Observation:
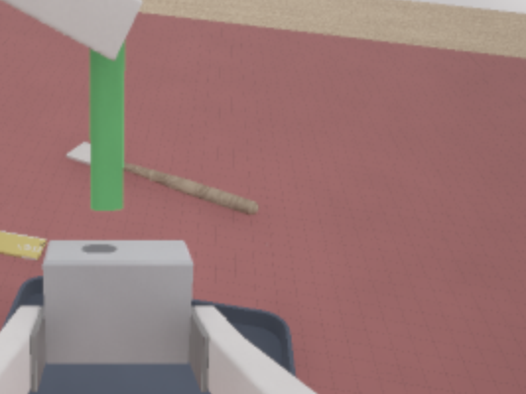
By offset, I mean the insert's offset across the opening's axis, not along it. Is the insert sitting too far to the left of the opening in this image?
No
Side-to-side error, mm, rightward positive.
2 mm
